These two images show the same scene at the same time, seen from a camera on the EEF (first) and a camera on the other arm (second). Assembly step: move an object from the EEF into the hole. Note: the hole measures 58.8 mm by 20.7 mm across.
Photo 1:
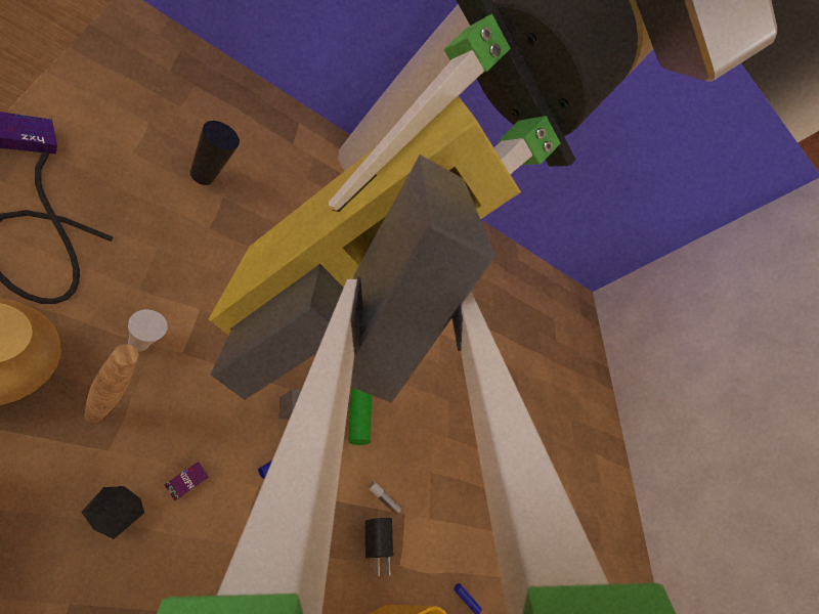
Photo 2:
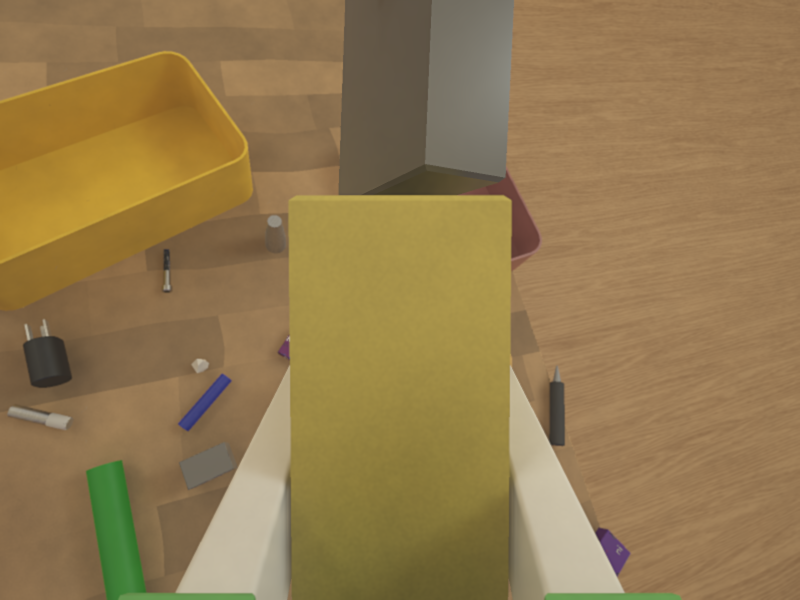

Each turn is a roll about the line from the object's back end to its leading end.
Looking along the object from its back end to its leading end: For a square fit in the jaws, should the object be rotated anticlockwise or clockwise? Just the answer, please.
Anticlockwise
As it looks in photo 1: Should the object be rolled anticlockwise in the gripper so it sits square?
Yes
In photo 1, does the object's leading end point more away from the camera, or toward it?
Away
